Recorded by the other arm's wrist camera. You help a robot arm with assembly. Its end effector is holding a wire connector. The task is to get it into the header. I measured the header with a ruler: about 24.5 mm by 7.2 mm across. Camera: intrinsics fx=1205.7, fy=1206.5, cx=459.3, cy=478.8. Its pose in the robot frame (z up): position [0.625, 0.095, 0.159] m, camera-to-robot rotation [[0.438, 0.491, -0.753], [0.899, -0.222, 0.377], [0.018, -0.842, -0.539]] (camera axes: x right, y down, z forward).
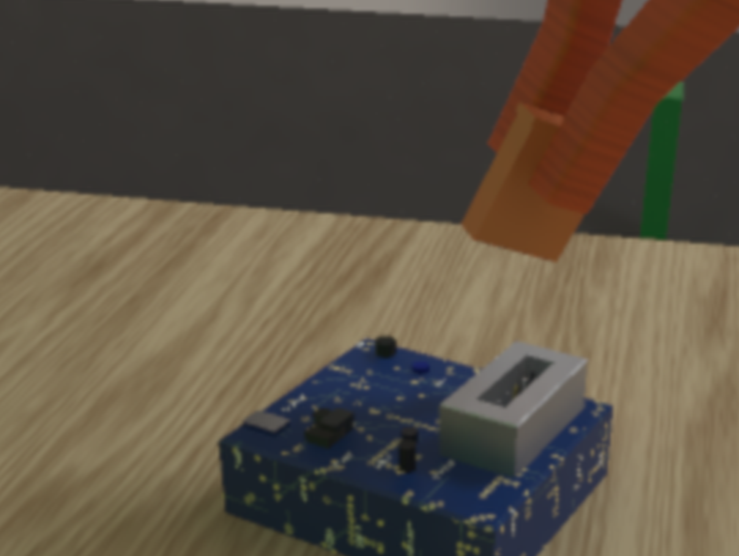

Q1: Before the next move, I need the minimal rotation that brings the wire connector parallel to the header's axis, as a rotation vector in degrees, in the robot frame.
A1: [23, -10, 0]
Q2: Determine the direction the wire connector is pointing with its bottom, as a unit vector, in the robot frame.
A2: [-0.18, -0.39, -0.90]
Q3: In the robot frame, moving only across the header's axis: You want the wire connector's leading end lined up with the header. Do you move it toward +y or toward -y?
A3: -y
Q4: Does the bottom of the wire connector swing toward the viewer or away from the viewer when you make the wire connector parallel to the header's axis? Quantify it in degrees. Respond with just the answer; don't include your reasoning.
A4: 2° away
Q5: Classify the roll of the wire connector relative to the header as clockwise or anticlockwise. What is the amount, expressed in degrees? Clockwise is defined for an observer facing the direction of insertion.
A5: 34° clockwise
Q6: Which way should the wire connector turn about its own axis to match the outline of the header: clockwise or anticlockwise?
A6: Anticlockwise
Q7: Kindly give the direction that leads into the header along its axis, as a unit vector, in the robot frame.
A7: [0.00, 0.00, -1.00]
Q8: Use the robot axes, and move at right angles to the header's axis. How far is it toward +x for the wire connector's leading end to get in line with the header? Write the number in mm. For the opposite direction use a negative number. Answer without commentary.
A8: 18.8
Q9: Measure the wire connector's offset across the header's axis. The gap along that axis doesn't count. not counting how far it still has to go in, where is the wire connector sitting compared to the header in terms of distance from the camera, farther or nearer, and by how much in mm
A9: farther, 19.8 mm
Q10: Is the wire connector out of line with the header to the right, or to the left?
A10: left
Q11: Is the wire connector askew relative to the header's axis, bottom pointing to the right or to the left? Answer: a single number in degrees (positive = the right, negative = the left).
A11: -25
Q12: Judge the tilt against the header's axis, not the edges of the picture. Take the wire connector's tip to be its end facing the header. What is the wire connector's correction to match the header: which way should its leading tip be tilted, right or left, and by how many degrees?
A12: Right, 25 degrees
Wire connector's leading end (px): (509, 244)
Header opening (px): (516, 380)
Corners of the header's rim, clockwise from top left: (475, 399), (526, 354), (554, 362), (505, 407)
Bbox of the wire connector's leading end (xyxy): [460, 225, 556, 263]
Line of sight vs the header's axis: 62°
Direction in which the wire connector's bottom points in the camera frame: [-0.44, 0.76, 0.47]
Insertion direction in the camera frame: [-0.02, 0.84, 0.54]
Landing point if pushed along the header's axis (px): (505, 340)
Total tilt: 25°
